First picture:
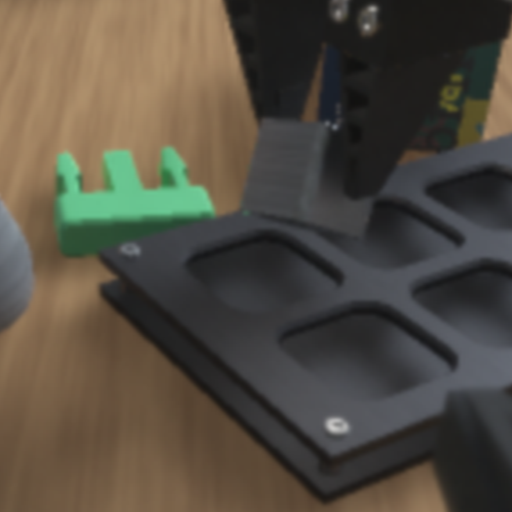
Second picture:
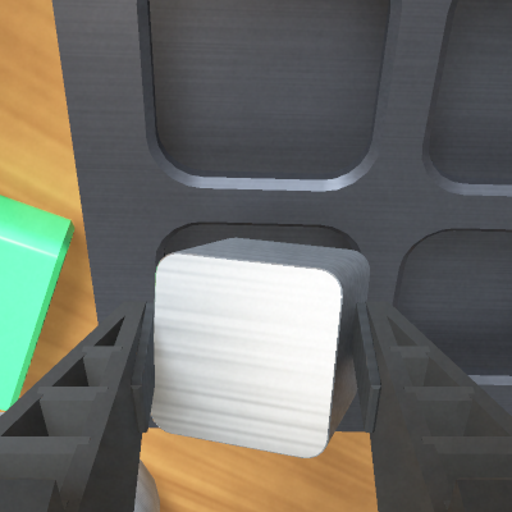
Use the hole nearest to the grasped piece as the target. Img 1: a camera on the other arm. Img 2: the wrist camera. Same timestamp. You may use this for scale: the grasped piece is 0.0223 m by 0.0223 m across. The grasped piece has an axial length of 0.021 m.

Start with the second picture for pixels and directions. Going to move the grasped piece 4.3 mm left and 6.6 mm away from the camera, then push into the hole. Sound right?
No. Swing the grasped piece's back end 16° right and 28° away from the camera, pivoting on its leading end. Then make that move, and guide it straight in.
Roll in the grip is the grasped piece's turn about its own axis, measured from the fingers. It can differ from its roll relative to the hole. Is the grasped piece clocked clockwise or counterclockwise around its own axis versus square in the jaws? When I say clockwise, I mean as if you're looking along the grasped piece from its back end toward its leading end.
clockwise
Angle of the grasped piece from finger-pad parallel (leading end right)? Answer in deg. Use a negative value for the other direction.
+17
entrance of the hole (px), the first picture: (261, 268)
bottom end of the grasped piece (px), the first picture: (300, 225)
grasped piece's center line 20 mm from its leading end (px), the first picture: (322, 138)
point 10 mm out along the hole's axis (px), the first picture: (265, 230)
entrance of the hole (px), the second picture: (257, 308)
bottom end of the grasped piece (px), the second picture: (286, 320)
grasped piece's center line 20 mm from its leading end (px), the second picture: (243, 353)
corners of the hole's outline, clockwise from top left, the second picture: (160, 227), (360, 232), (339, 376), (169, 373)
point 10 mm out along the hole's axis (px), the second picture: (257, 349)
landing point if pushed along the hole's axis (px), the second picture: (284, 274)
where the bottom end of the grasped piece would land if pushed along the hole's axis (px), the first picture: (294, 268)
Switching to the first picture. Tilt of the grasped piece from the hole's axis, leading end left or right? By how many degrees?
left, 8°
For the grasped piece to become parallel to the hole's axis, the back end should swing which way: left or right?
left
